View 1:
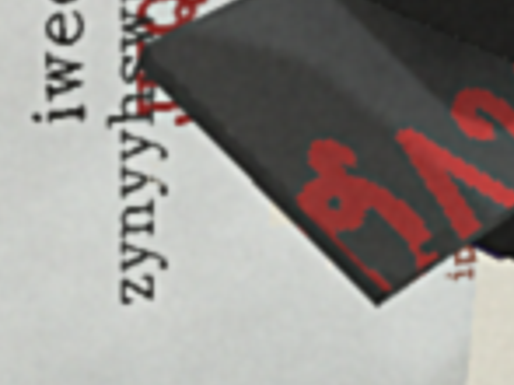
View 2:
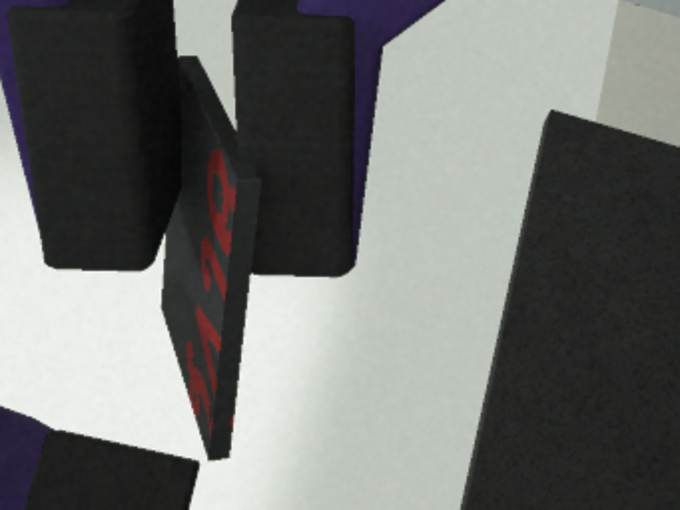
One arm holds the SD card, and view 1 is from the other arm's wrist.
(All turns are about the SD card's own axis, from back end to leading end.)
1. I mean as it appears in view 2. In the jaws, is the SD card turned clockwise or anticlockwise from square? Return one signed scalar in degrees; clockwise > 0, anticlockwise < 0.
-22
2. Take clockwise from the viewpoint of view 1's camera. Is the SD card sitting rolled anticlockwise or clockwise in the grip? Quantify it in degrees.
clockwise, 22 degrees
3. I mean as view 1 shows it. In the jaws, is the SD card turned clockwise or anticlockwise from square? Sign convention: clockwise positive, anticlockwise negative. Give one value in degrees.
22
